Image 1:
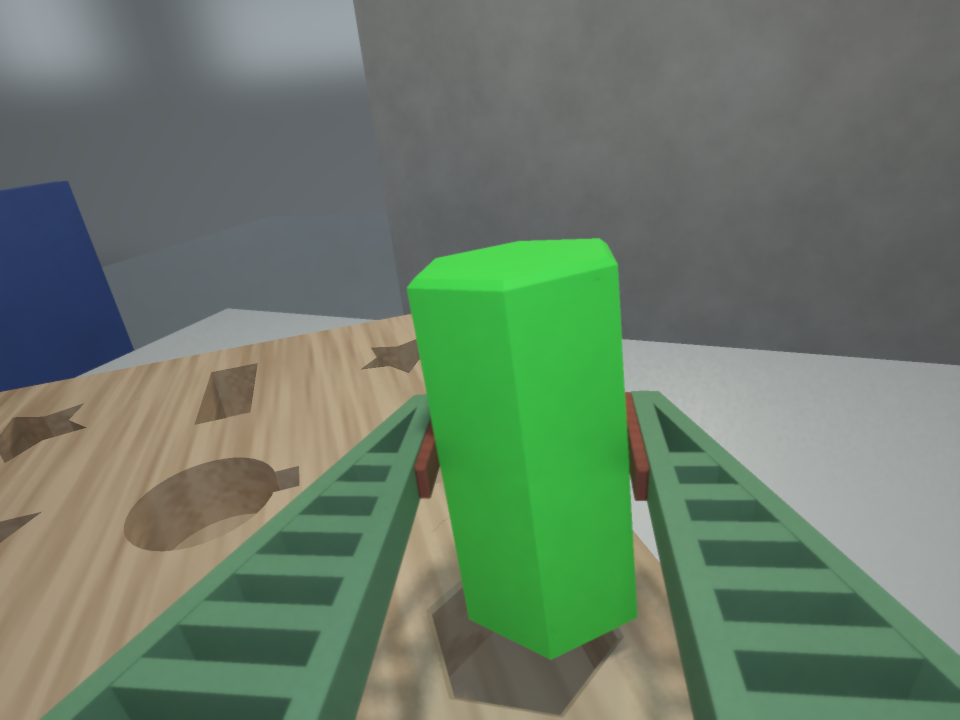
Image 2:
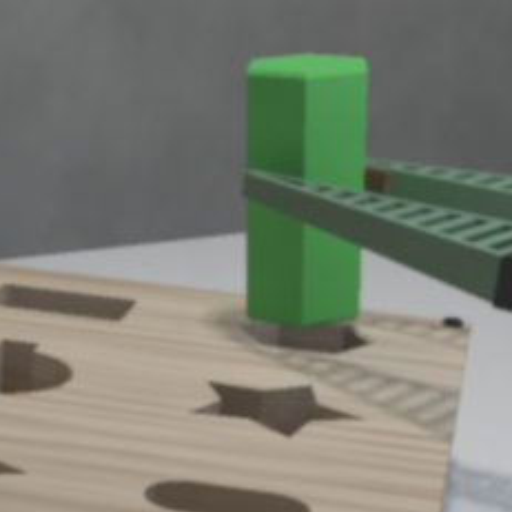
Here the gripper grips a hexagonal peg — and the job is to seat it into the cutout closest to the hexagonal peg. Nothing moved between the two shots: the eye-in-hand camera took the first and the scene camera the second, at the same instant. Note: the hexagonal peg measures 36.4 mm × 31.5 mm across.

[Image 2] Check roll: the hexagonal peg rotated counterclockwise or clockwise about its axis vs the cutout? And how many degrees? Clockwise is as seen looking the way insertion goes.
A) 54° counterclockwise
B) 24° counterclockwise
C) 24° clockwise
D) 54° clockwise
C

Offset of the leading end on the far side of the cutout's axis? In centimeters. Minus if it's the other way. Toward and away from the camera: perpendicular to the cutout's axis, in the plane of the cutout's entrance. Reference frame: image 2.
0.81

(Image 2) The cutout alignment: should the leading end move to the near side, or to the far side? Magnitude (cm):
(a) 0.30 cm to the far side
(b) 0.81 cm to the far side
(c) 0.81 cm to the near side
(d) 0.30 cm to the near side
c

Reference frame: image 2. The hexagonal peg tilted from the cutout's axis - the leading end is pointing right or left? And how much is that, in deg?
right, 6°

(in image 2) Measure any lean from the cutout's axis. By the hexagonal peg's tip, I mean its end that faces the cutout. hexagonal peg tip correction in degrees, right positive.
-6
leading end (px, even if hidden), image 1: (552, 588)
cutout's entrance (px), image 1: (520, 623)
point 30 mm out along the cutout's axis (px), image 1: (510, 504)
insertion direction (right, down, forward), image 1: [0.09, 0.90, 0.42]
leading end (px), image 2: (303, 311)
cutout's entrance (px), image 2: (306, 333)
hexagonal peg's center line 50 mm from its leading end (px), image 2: (306, 131)
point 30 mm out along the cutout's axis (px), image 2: (319, 227)
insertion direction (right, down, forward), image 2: [-0.07, 0.90, 0.44]
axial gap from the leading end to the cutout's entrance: 0.41 cm
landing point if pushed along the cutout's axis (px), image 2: (301, 325)
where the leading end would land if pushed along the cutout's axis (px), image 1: (552, 602)

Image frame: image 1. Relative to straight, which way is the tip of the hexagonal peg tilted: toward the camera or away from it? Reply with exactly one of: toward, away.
toward

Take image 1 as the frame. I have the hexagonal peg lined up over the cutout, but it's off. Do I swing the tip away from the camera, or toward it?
Away from the camera.
